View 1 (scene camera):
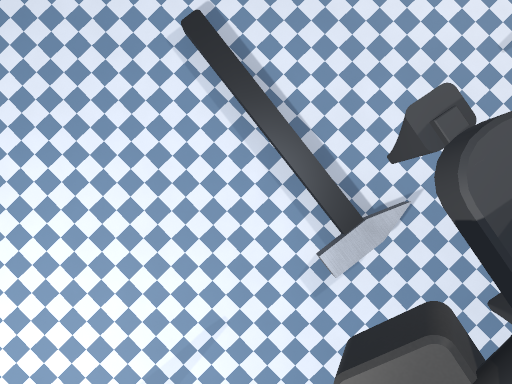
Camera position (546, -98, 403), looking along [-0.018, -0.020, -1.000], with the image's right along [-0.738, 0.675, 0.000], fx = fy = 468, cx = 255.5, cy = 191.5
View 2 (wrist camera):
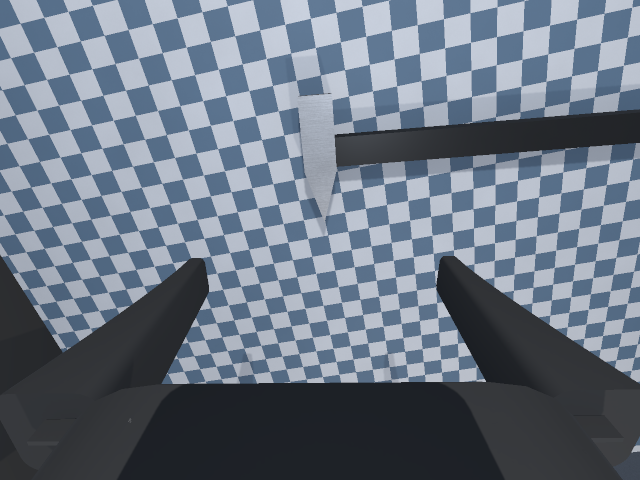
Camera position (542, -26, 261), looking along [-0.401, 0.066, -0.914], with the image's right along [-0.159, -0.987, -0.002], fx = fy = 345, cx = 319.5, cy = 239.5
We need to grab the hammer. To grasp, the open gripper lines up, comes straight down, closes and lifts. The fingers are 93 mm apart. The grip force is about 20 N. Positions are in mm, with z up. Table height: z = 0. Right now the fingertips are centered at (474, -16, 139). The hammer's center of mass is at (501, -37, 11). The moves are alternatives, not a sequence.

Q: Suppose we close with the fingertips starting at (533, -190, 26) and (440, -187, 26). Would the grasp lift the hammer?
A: No.

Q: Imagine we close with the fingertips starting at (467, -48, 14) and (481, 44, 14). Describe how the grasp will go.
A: It's held firmly, and lifts cleanly.

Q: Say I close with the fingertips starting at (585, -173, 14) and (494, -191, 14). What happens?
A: A finger hits the hammer on the way in.

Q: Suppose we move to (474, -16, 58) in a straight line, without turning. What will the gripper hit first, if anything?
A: Nothing

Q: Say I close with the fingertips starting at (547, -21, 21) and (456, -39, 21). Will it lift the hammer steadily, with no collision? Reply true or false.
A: false

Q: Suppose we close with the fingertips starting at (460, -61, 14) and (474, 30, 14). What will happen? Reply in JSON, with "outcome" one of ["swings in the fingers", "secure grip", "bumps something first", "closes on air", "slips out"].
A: {"outcome": "secure grip"}
